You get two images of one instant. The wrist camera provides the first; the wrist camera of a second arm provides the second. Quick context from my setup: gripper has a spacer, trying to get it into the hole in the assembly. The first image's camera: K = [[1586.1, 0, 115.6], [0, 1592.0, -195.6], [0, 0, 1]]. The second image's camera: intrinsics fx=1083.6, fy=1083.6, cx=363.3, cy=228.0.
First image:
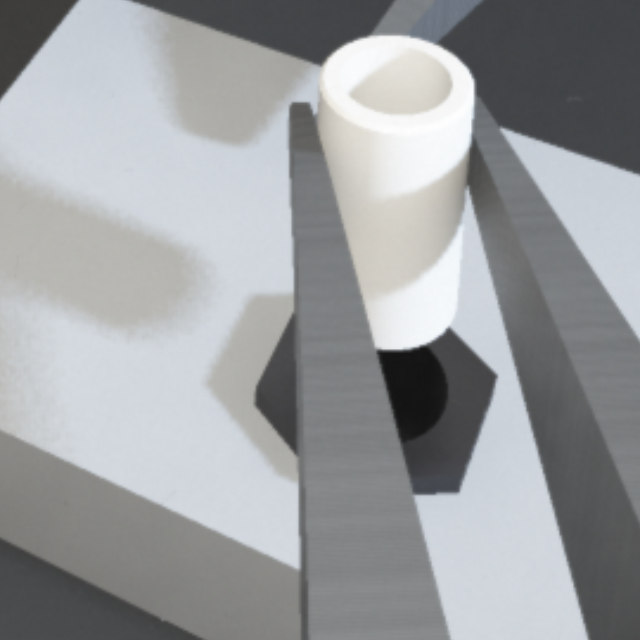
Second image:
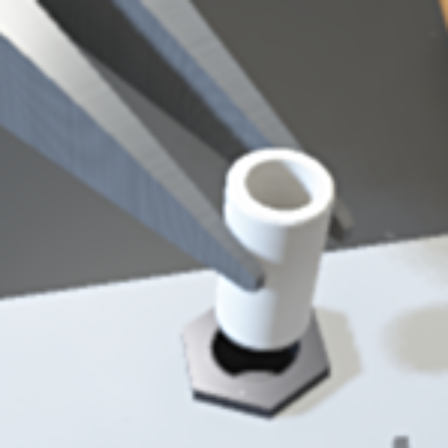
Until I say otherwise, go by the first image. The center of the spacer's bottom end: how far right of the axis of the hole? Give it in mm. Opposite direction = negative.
-1
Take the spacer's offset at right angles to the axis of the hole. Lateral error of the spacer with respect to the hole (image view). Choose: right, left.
Left
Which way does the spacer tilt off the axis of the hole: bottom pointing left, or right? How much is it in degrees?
4.2 deg right
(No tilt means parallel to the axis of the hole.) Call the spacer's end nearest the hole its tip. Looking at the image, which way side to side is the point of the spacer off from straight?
Right
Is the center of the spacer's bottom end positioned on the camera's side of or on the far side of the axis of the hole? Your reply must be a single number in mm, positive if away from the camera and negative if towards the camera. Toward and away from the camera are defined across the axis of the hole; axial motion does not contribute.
3
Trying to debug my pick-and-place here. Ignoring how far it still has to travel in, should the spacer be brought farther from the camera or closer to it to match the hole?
Closer
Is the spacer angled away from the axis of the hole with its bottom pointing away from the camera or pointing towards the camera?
Towards
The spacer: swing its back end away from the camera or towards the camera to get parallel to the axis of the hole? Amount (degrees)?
5.0 deg towards
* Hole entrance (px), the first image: (377, 381)
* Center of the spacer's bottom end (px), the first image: (384, 294)
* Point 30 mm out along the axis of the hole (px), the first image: (405, 205)
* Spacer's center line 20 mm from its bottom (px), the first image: (392, 159)
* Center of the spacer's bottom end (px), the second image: (263, 310)
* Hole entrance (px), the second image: (255, 345)
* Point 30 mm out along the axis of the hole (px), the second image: (252, 226)
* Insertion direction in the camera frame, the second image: [-0.05, 0.72, 0.69]
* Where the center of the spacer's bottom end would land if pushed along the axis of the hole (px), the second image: (264, 355)
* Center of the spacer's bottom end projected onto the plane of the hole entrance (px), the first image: (374, 360)
